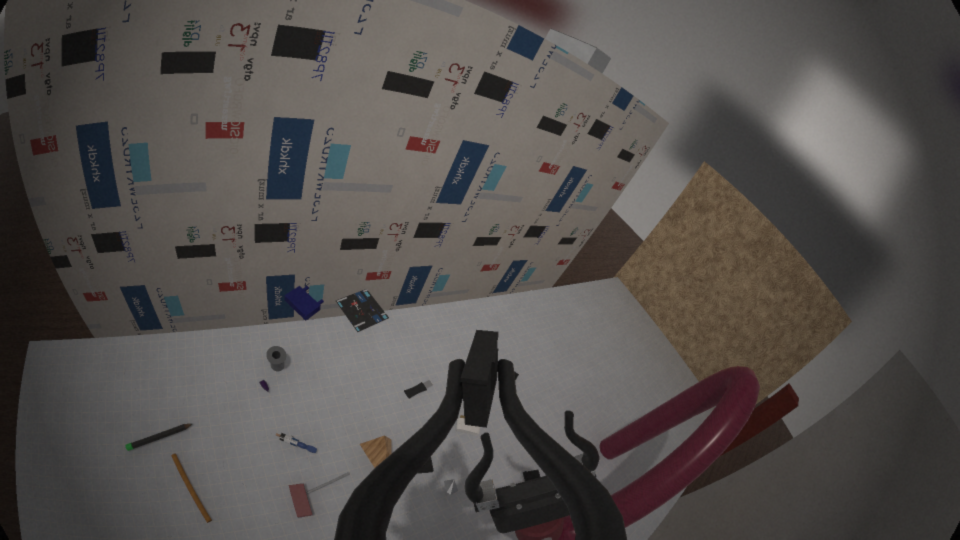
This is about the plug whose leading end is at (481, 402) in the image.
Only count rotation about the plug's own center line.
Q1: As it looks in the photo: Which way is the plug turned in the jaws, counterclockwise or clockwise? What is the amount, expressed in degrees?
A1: clockwise, 10°
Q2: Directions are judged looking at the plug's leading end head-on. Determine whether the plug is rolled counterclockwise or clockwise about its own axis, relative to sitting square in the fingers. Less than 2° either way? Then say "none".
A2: counterclockwise
